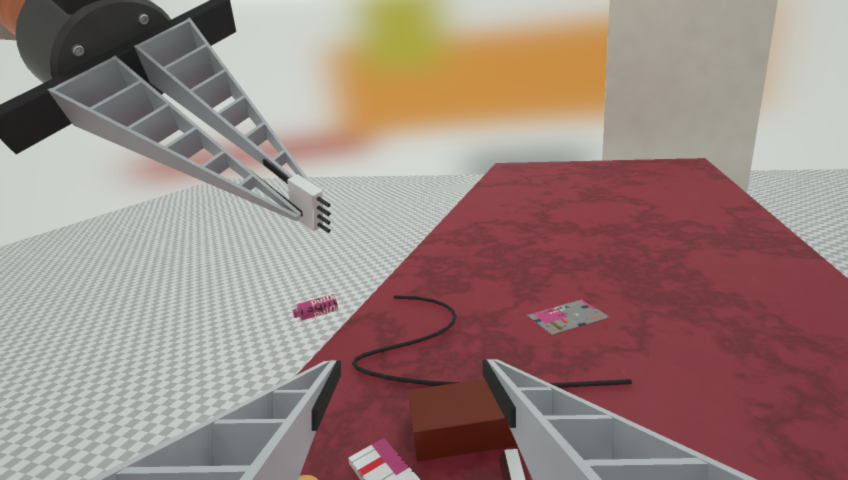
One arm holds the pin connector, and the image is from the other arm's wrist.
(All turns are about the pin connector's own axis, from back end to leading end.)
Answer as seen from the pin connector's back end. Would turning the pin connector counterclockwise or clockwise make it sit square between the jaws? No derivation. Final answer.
Clockwise
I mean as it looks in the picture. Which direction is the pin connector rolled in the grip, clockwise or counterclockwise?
Clockwise
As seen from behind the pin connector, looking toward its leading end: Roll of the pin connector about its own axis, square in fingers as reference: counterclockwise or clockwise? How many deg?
Counterclockwise, 15°
